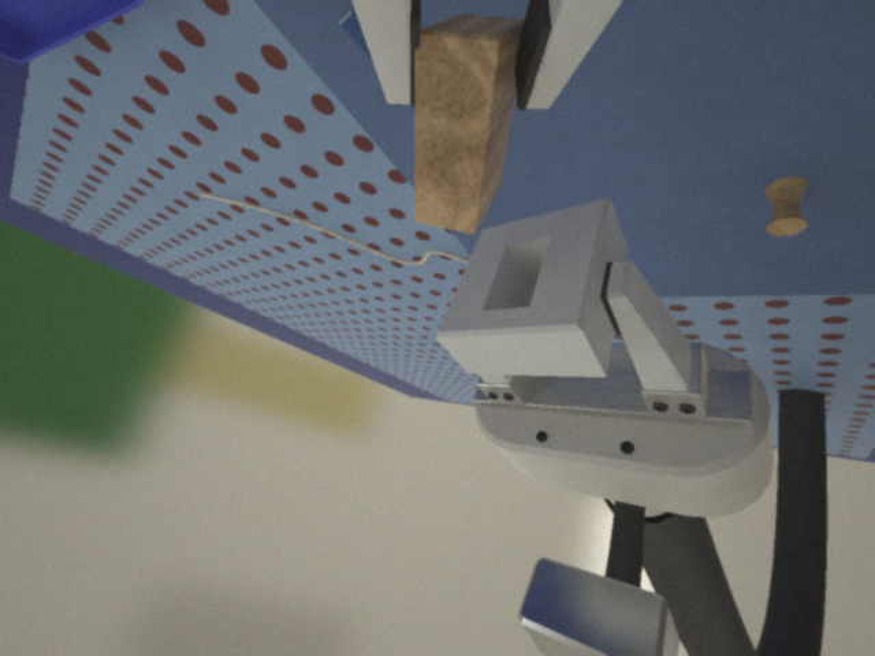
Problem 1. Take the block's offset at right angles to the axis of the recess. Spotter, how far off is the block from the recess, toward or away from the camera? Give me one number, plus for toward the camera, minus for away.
+4.3 mm

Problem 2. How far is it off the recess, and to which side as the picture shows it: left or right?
3.2 mm to the left

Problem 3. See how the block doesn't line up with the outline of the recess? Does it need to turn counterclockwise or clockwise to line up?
clockwise

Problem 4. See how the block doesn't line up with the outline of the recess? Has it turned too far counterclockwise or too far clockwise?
counterclockwise

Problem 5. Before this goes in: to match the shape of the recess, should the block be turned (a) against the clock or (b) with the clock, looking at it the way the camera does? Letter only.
b

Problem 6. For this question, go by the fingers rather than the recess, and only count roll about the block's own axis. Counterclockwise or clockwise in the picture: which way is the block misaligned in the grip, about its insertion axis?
clockwise

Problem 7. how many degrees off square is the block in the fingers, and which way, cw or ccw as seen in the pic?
20° cw

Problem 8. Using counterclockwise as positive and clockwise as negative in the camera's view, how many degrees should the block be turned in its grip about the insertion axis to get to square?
+20°

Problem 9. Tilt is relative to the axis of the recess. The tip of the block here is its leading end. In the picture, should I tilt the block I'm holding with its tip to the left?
No

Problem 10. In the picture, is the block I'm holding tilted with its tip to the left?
Yes
